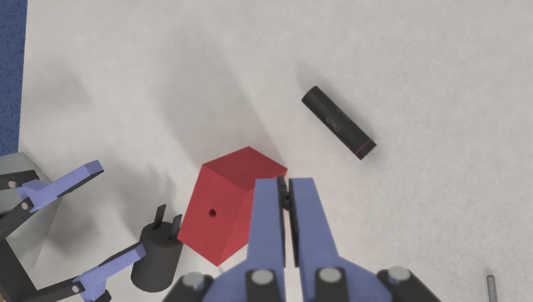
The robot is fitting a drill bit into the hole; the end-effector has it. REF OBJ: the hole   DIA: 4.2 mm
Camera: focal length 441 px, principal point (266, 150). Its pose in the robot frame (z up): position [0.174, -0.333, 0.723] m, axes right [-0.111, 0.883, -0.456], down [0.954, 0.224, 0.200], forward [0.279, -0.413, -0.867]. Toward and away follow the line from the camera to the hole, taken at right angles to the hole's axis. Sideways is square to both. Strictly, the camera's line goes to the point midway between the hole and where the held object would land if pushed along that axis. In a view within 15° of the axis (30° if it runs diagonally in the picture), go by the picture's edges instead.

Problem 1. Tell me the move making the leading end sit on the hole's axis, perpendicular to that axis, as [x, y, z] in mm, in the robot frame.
[27.1, -33.4, 0.0]

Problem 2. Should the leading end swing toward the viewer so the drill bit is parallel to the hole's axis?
Yes

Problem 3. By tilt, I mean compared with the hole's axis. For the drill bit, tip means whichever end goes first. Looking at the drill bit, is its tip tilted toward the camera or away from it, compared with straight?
away

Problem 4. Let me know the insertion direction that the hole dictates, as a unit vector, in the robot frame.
[0.00, 0.00, -1.00]

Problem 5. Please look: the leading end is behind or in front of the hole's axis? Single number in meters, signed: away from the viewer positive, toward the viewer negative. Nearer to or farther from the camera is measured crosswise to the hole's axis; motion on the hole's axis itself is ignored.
-0.0430

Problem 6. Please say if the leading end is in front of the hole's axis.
Yes

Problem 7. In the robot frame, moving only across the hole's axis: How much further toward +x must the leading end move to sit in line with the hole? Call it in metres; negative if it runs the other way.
+0.0271
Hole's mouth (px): (212, 213)
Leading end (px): (280, 178)
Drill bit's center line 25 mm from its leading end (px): (282, 187)
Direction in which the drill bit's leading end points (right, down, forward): [0.00, -0.07, 1.00]
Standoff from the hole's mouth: 0.0017 m
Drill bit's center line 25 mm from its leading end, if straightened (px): (251, 195)
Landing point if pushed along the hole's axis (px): (281, 177)
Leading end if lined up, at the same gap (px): (210, 214)
